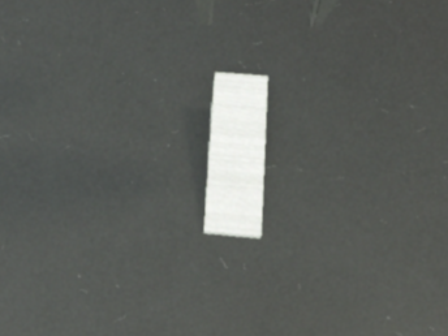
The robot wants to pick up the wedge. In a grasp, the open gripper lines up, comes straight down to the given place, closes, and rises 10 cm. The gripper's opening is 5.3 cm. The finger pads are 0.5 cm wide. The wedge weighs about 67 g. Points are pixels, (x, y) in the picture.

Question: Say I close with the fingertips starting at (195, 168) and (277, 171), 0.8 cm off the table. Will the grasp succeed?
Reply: Yes.
